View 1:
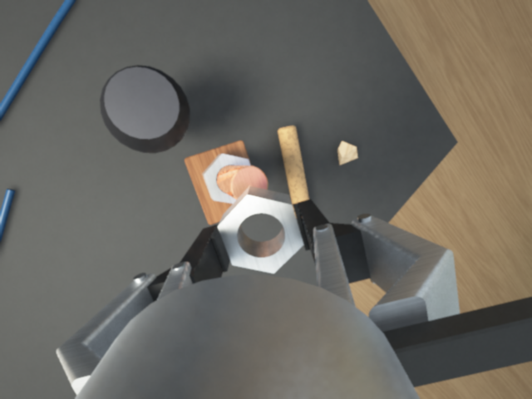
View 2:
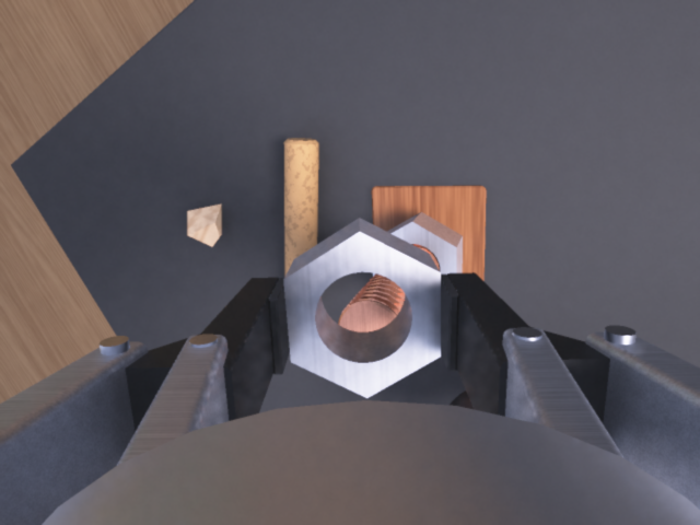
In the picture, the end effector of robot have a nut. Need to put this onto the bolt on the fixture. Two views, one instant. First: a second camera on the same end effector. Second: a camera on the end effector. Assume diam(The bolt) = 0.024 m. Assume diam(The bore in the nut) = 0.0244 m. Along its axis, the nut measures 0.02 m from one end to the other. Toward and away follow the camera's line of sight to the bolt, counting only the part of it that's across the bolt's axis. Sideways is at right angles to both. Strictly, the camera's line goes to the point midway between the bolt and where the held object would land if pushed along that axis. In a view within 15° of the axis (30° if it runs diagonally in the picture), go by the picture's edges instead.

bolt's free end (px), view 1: [250, 185]
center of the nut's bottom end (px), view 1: [261, 222]
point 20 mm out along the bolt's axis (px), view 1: [258, 188]
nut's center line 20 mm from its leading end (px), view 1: [261, 235]
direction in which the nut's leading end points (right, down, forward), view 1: [-0.01, -0.29, 0.96]
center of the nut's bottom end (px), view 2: [362, 293]
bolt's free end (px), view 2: [370, 334]
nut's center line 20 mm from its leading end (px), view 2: [363, 318]
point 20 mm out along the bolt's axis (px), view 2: [350, 363]
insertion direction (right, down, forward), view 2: [0.33, -0.30, 0.89]
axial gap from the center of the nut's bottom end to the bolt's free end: 13.8 mm
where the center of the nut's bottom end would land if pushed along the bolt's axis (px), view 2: [376, 277]
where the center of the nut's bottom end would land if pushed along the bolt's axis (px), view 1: [255, 217]
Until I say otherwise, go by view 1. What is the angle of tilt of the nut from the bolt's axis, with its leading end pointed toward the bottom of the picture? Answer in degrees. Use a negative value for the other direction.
-15.3
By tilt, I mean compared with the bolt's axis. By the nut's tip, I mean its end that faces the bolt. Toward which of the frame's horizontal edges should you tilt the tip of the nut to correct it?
Toward the bottom edge
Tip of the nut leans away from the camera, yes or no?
Yes
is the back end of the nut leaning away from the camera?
no
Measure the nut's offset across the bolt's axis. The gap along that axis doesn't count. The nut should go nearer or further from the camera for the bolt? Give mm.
Nearer, 12.6 mm.
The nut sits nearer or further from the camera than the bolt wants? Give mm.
Further, 12.6 mm.
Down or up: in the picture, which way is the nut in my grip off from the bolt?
down
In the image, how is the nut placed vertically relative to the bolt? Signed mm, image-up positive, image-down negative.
-15.8 mm
